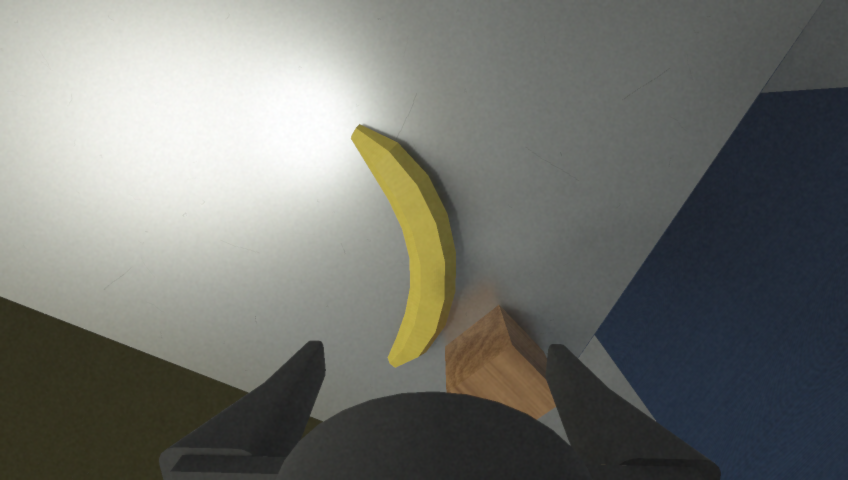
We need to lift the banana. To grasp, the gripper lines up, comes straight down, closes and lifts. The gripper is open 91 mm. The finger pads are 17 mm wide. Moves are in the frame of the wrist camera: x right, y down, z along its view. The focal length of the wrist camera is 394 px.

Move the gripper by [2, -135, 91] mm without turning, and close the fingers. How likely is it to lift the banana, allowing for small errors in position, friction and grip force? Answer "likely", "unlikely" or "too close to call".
unlikely

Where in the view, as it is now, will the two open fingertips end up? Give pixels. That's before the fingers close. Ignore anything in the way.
[363, 106] and [505, 106]

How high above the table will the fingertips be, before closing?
10 mm
